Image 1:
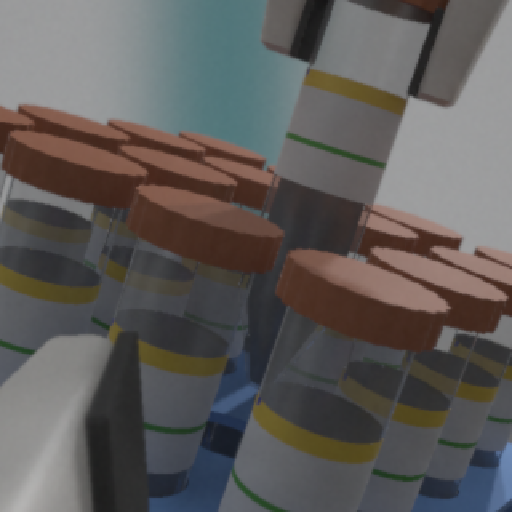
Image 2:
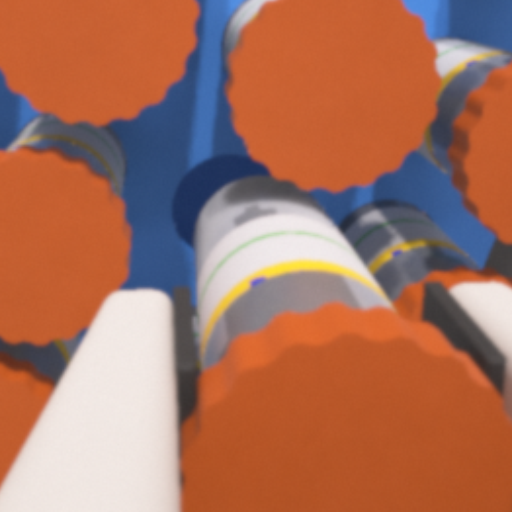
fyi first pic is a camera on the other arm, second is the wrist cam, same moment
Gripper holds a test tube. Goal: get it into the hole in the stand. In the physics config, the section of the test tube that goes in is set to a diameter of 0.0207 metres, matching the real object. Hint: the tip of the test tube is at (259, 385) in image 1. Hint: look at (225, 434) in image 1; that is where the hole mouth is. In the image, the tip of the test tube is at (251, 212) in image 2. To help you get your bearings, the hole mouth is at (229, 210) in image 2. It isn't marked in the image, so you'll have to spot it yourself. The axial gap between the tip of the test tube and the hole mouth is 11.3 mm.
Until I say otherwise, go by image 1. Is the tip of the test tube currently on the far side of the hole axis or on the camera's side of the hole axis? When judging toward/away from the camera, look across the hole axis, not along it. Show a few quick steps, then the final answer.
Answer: Image 1: tip at (259, 385), hole at (225, 434)
Image 2: tip at (251, 212), hole at (229, 210)
Let g be the gap along the axis, d the offset away from image 1's camera, and s the offset to the right in image 1
s ≈ 3.4 mm
In image 1 it looks 11.3 mm out along the axis: 0.93 g + 0.38 d = 11.3
In image 2 it looks 1.3 mm out along the axis: 0.29 g - 0.95 d + 0.08 s = 1.3
Solving: g = 11.2 mm, d = 2.3 mm
So: Far side
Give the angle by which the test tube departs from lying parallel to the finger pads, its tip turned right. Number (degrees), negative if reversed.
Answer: +1
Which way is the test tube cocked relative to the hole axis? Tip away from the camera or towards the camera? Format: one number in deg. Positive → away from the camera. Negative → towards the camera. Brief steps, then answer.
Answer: If it were straight, the test tube would be seen about 71° from end-on
It's seen about 74° from end-on
Its rear end leans 74 - 71 = 3° away from the camera, so its tip points towards the camera
So: -3
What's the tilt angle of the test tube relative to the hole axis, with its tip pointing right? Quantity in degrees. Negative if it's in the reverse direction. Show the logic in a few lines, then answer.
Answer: Tip at (259, 385)
50 mm back along its center line: (335, 152)
If it were straight, that would be at (337, 153)
The difference has a component of 2.2 px left
At about 5.1 px/mm, that's 2.2 / 5.1 = 0.4 mm
Its rear end leans asin(0.4 / 50) = 0° that way
So: 0
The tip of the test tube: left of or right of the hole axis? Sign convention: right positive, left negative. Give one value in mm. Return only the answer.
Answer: +3.4
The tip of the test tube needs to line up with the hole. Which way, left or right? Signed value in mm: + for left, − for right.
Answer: +3.4
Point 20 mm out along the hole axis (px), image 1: (255, 344)
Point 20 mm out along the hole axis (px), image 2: (238, 245)
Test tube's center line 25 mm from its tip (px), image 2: (266, 255)
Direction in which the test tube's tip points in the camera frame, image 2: [0.01, -0.25, 0.97]
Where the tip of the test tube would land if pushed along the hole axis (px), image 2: (245, 195)
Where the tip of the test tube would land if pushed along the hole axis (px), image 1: (242, 435)
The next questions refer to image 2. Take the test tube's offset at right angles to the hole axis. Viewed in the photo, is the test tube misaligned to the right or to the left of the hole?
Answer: Right
